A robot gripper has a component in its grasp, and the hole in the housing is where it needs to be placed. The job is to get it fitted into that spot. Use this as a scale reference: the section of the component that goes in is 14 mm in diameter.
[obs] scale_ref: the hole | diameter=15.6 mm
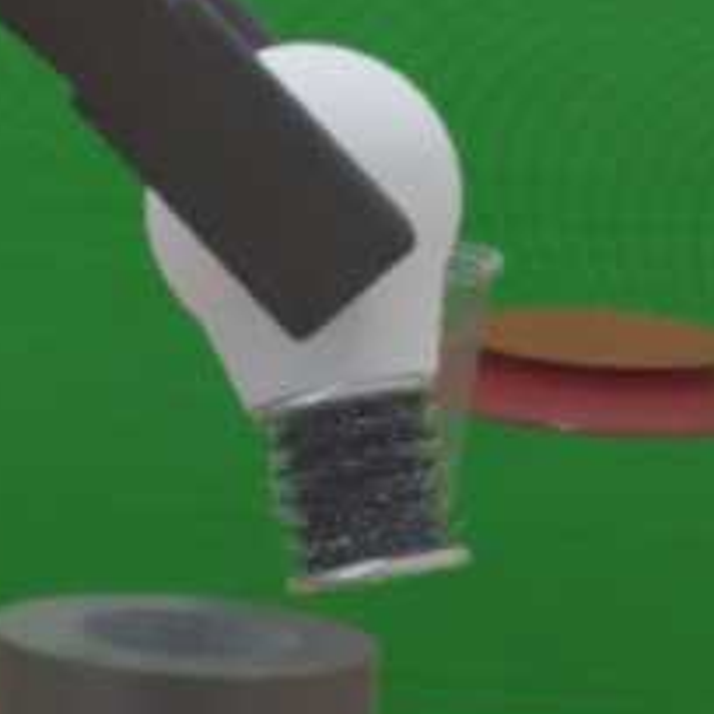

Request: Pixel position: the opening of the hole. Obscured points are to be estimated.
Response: (181, 631)
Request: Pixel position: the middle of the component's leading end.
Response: (379, 578)
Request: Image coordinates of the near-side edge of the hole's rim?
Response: (174, 655)
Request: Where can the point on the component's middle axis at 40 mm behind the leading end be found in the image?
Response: (272, 62)
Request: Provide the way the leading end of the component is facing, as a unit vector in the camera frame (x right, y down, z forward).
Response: [0.17, 0.97, -0.15]
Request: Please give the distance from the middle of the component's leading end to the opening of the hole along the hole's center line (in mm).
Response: 2.3 mm
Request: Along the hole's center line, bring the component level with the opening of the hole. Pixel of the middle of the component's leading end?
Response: (377, 608)
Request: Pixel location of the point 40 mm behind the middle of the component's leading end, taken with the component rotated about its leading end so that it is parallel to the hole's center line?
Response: (413, 31)
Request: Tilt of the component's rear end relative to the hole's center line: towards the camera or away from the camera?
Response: away
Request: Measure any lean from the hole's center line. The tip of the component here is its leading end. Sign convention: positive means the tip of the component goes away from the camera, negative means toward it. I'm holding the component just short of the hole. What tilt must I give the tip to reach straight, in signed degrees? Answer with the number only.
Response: 11
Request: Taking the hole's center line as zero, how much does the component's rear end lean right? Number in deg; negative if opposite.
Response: -15
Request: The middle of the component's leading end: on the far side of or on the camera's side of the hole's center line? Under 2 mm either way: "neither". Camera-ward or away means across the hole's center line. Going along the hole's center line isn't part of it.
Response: far side
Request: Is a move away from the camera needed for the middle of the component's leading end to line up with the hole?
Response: no
